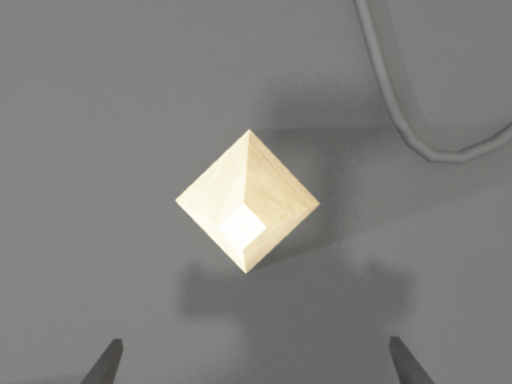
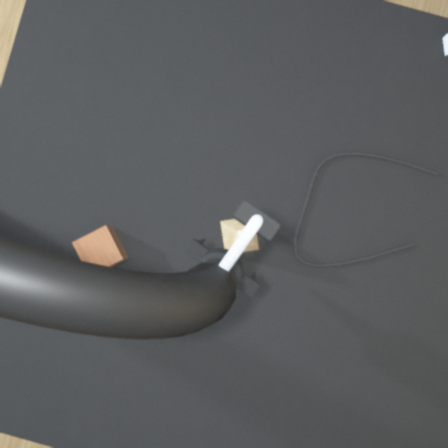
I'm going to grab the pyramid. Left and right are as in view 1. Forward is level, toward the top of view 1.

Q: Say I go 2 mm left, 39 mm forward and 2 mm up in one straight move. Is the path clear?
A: Yes
